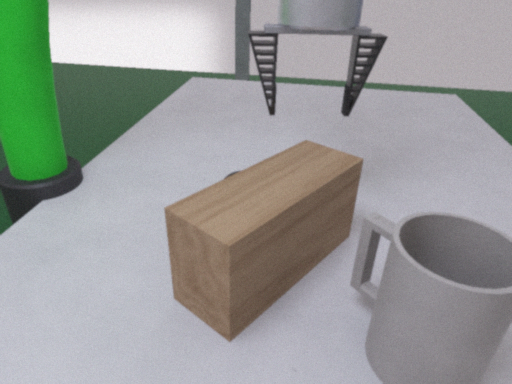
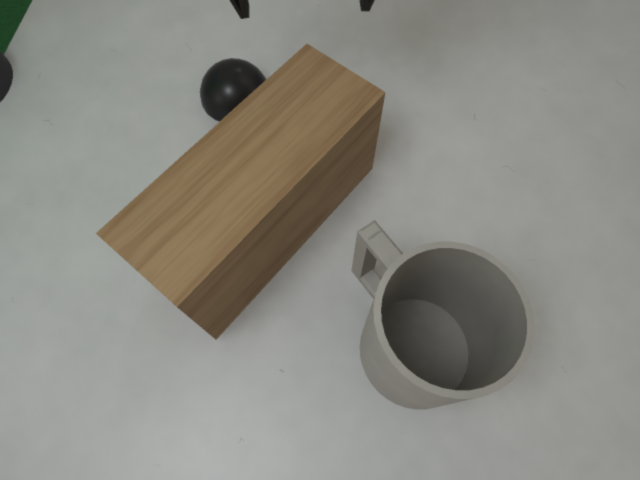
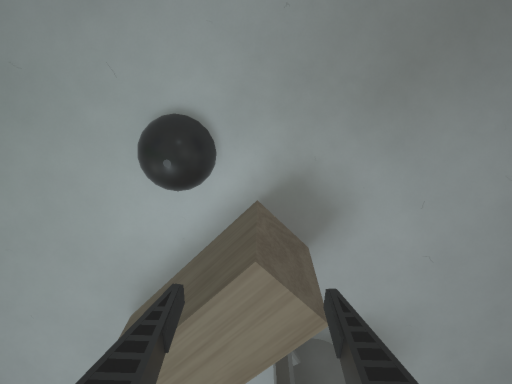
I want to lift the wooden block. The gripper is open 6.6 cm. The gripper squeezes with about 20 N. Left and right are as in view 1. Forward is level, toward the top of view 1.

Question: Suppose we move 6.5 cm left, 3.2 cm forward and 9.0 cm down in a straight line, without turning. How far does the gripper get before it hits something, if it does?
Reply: All the way
